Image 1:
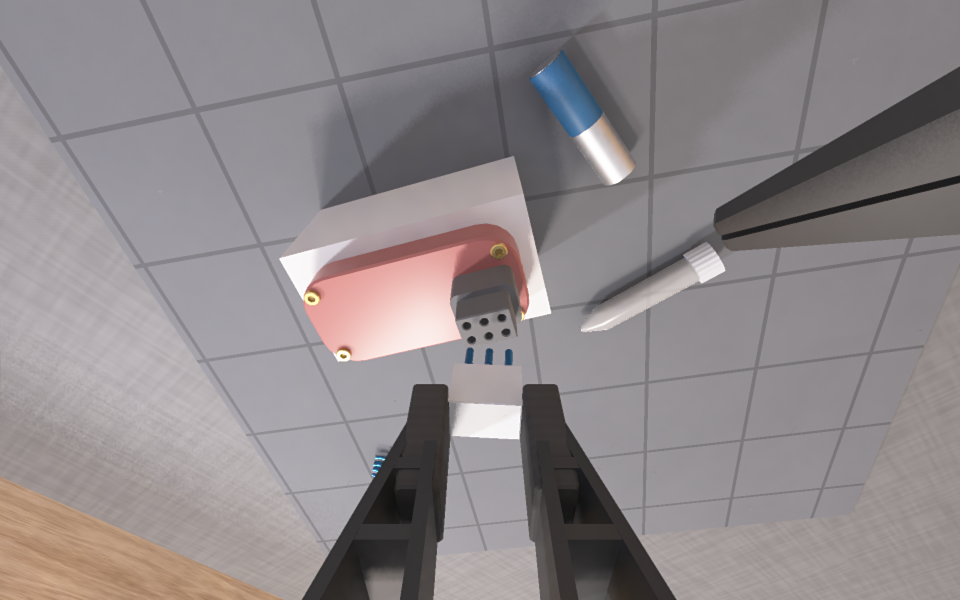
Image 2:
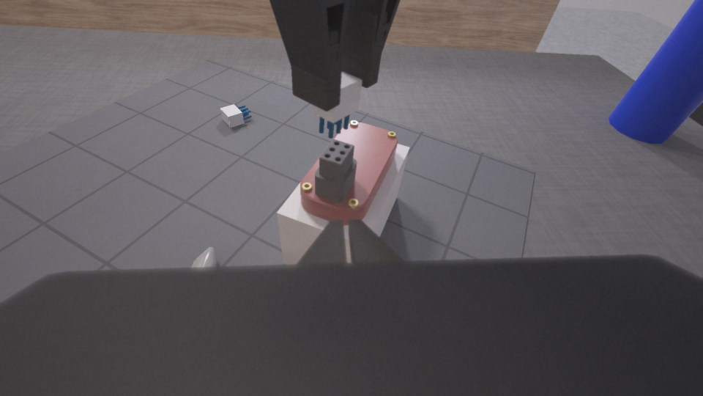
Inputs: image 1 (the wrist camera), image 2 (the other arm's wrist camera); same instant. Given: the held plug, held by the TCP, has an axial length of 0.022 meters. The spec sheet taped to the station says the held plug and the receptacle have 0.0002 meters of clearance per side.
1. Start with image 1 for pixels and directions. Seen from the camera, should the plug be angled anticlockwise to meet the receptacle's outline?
Yes

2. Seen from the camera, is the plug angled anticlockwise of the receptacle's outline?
No

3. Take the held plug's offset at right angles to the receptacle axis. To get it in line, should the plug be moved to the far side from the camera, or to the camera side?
To the camera side, 2.3 mm.

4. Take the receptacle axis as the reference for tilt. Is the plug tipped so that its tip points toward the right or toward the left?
Its tip points toward the right.

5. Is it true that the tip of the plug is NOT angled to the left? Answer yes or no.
yes

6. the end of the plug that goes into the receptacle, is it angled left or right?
right
